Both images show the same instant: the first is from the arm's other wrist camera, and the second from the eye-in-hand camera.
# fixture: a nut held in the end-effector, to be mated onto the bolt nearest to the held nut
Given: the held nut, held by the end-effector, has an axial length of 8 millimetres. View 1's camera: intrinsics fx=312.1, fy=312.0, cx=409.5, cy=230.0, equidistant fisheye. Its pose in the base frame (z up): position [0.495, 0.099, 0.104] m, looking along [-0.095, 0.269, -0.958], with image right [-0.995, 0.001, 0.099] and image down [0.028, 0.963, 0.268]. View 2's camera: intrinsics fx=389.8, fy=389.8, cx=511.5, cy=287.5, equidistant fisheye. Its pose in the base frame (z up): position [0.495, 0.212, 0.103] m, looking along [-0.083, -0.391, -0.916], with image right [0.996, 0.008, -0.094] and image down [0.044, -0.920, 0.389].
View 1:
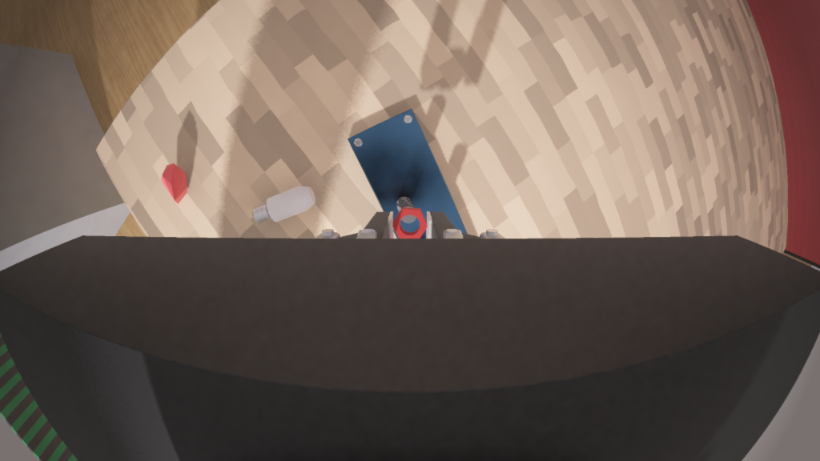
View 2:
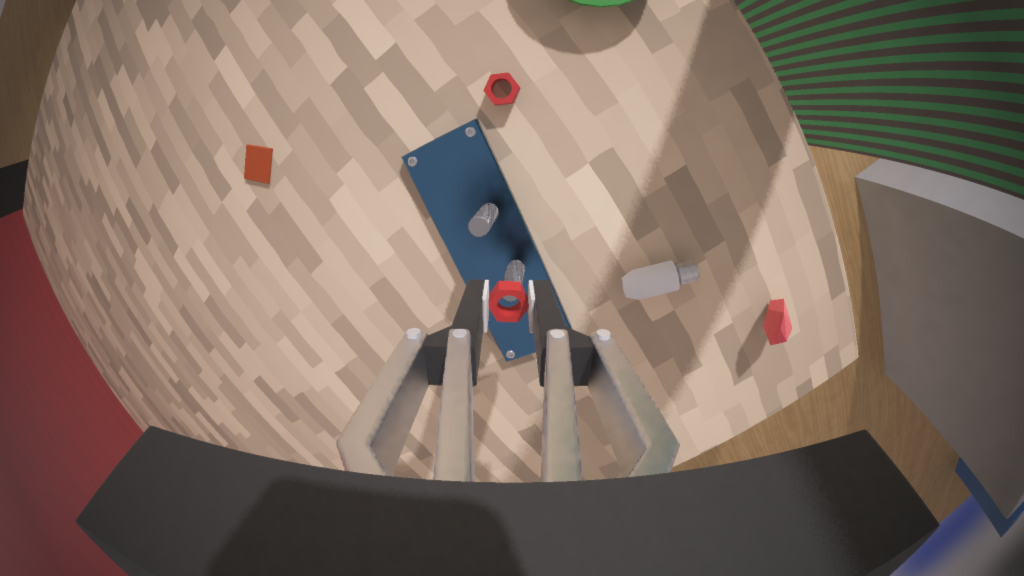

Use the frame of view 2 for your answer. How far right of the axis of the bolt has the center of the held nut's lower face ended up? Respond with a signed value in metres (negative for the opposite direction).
-0.0005
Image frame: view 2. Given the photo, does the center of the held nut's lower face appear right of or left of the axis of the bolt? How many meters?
left, 0.0005 m
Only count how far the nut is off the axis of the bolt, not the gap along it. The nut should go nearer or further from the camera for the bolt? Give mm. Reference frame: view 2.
Further, 2.1 mm.
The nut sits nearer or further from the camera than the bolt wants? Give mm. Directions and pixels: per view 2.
Nearer, 2.1 mm.
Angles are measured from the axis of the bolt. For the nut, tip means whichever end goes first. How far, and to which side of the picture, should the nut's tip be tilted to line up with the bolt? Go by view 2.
8.9° to the right
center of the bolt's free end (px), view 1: (408, 214)
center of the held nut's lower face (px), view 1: (410, 222)
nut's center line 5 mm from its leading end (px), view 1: (410, 224)
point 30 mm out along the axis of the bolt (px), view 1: (414, 228)
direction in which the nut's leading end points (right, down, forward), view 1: [0.04, -0.18, 0.98]
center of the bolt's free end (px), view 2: (510, 292)
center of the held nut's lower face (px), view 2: (508, 296)
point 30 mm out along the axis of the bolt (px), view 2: (503, 321)
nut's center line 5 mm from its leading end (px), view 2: (508, 302)
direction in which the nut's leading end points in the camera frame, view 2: [-0.05, -0.47, 0.88]
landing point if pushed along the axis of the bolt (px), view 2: (510, 288)
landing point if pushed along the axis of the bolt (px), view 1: (408, 218)
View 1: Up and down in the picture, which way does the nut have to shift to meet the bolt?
Up
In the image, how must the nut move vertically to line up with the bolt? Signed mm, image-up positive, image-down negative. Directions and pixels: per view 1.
+2.1 mm
